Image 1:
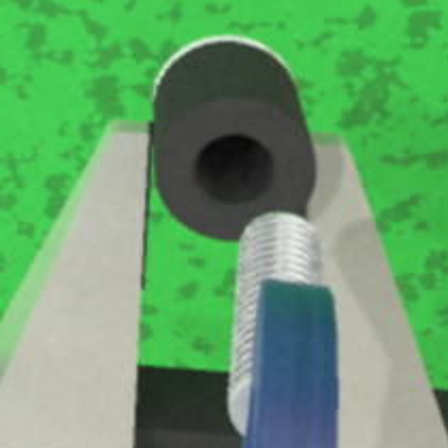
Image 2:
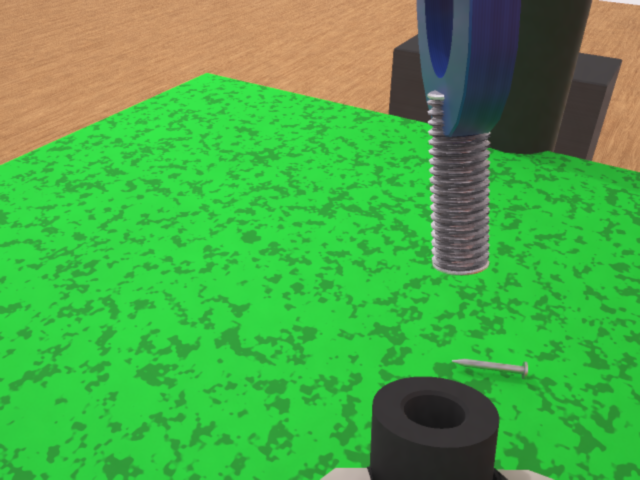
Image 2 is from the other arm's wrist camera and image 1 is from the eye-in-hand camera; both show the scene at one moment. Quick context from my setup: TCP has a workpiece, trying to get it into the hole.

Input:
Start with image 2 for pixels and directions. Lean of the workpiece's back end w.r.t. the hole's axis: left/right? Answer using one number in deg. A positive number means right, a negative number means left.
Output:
-5

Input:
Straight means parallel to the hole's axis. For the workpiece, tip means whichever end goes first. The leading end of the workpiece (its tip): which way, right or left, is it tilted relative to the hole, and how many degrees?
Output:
Right, 5°

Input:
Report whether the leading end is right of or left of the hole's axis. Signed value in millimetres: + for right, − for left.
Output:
2.4

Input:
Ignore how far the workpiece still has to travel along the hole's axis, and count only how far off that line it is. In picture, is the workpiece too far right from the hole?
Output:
Yes

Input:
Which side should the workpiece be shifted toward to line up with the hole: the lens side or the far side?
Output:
the lens side

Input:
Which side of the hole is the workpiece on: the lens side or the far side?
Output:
the far side

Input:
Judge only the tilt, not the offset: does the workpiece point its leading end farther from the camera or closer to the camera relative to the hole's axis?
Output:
farther

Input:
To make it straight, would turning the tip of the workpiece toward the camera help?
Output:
Yes

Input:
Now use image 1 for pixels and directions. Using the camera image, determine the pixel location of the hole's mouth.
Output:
(234, 171)

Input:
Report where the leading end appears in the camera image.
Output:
(281, 246)

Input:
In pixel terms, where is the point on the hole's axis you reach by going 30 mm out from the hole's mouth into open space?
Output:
(251, 288)

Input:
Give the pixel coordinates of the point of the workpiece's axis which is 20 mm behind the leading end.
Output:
(279, 350)

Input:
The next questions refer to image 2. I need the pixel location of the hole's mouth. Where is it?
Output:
(434, 408)

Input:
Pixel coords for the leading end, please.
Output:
(460, 265)

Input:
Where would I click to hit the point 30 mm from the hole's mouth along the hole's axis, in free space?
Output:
(446, 252)

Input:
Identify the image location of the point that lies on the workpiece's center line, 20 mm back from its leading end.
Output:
(459, 152)

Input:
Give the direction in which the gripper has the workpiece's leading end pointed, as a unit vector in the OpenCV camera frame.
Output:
[0.10, 0.93, 0.35]

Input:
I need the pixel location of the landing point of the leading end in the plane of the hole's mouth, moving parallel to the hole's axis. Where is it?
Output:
(449, 396)

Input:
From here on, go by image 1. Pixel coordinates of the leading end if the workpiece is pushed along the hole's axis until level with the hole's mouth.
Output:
(262, 148)

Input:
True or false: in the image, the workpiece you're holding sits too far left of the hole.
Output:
False

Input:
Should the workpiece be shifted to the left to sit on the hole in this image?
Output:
Yes
